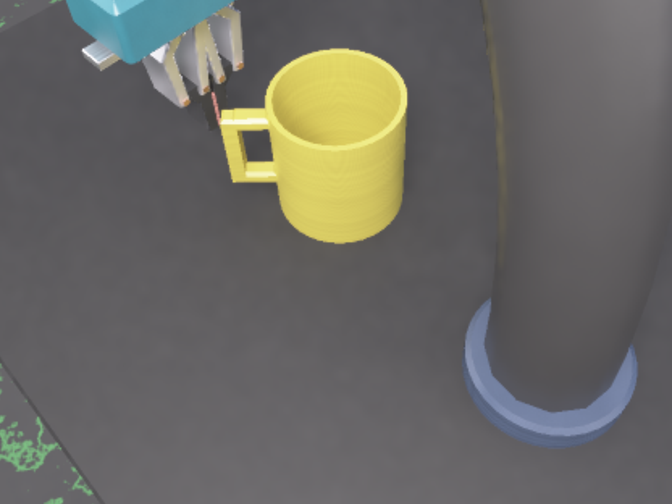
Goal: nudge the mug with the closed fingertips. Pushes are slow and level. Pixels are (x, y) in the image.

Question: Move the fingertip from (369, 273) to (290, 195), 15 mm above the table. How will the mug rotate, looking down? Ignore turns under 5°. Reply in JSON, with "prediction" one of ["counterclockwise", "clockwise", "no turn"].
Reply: {"prediction": "clockwise"}
